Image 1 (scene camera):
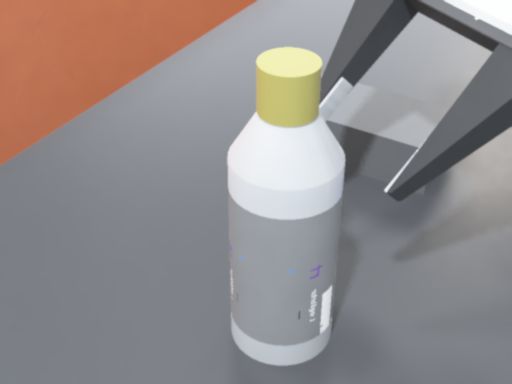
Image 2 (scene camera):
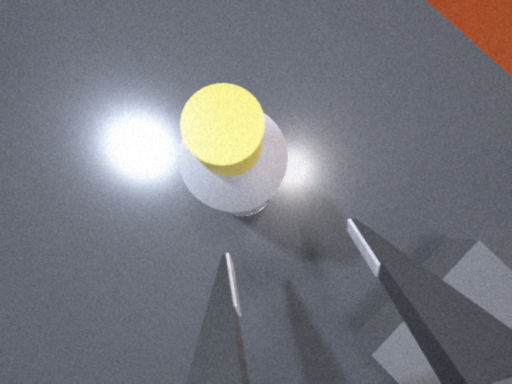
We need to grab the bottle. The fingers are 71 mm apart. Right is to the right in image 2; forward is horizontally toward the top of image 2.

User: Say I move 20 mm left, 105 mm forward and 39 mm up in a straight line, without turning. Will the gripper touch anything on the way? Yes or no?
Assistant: Yes
